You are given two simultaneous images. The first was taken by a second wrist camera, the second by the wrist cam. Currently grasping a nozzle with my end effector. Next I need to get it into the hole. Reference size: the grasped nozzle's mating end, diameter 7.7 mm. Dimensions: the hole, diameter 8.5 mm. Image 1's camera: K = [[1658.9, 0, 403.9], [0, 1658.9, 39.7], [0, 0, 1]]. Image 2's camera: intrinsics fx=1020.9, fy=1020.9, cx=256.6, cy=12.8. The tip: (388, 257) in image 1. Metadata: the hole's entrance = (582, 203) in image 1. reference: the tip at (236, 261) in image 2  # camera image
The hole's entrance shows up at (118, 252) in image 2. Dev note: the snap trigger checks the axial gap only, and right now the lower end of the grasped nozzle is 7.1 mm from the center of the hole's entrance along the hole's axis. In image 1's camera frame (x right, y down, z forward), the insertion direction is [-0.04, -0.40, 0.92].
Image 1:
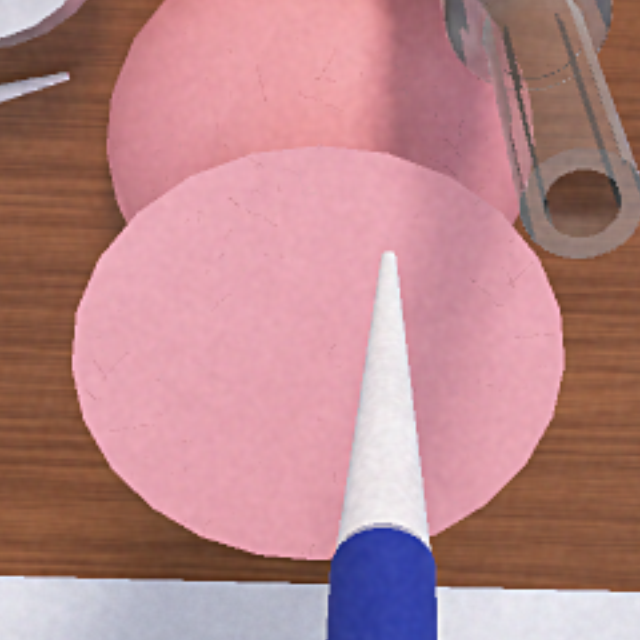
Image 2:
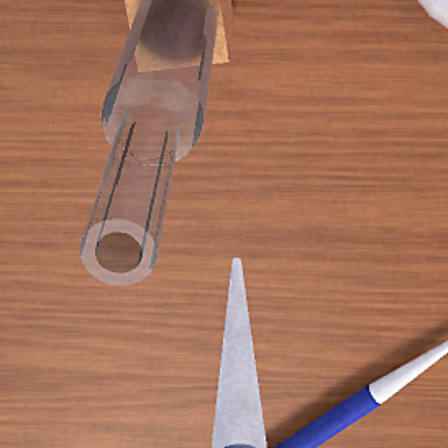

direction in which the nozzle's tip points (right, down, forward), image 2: [-0.03, -0.34, 0.94]
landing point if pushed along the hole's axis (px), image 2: (237, 238)
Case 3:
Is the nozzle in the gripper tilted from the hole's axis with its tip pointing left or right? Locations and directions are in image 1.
right
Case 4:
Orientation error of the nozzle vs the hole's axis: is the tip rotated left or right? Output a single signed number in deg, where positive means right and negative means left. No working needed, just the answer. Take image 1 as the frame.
2
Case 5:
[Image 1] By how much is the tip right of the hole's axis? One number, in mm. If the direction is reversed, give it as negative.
-21.5
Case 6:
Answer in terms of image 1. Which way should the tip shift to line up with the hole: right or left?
right
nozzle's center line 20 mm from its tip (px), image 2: (237, 335)
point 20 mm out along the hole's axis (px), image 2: (101, 323)
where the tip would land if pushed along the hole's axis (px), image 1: (386, 223)
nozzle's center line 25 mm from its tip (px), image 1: (386, 399)
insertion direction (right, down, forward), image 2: [0.01, -0.34, 0.94]
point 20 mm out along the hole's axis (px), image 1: (610, 303)
